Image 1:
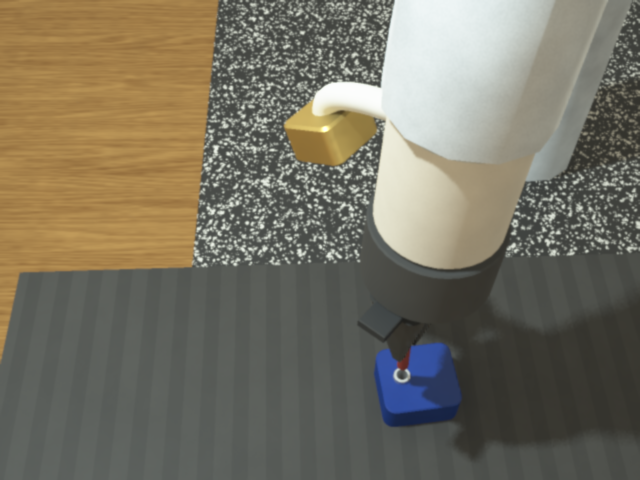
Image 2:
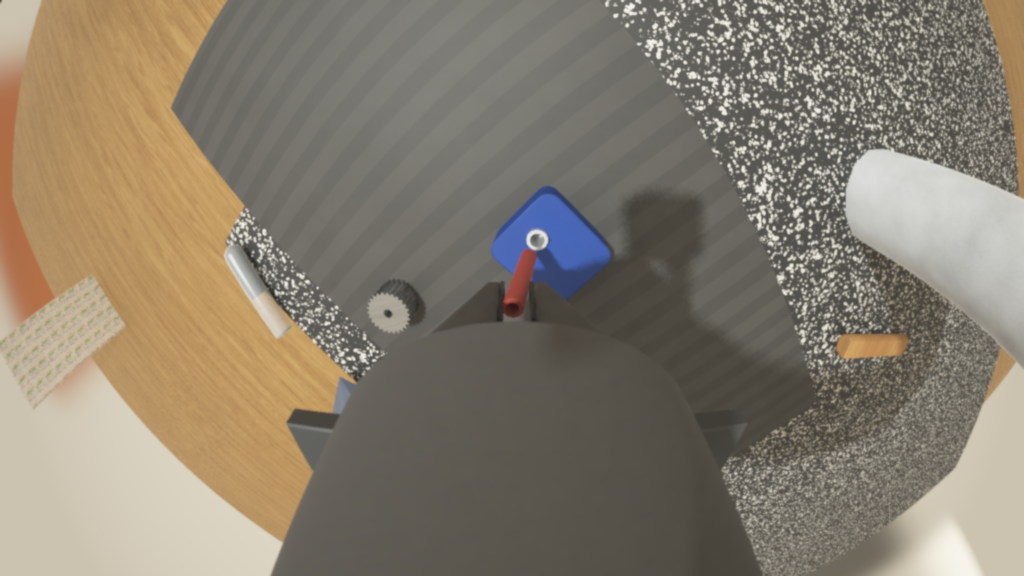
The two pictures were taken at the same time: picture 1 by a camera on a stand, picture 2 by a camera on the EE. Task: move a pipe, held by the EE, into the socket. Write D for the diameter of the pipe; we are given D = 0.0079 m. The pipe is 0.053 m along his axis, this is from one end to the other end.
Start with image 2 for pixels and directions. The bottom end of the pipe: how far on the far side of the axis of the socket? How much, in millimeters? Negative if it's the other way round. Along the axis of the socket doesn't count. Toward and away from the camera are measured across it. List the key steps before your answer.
Image 2: tip at x=528, y=256, socket at x=537, y=240
Image 1: tip at x=402, y=365, socket at x=402, y=374
Let g be the gap along the axis, d the offset away from image 2's camera, and s the offset to the right in image 2
s ≈ -3.6 mm
In image 2 it looks 7.9 mm out along the axis: 0.32 g + 0.95 d + 0.03 s = 7.9
In image 1 it looks 6.4 mm out along the axis: 0.44 g - 0.44 d + 0.78 s = 6.4
Solving: g = 22.0 mm, d = 1.0 mm
So: 1.0
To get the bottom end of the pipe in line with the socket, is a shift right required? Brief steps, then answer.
Tip at x=528, y=256, socket at x=537, y=240
Gap along the axis ≈ 22.0 mm
Pushed straight in, it lands at x=530, y=241
Its miss has a component of 6.6 px left
Scale that way ≈ 1.86 px/mm
Offset = 6.6 / 1.86 = 3.5 mm
So: yes
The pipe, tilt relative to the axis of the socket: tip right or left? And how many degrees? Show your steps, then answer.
Tip at x=528, y=256
50 mm back along its center line: x=513, y=305
If it were straight, that would be at x=523, y=305
The difference has a component of 9.6 px left
At about 2.76 px/mm, that's 9.6 / 2.76 = 3.5 mm
Its back end leans asin(3.5 / 50) = 4° that way, so its tip points right
So: right, 4°
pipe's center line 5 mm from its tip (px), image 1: x=403, y=362
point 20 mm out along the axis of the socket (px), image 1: x=404, y=361
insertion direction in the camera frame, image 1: [-0.01, 0.57, 0.82]
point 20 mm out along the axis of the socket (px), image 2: x=536, y=253
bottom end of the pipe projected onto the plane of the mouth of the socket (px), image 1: x=400, y=379
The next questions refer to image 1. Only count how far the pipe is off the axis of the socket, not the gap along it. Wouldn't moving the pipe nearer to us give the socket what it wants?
No
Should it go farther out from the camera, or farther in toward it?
Farther out from the camera, 3.6 mm.
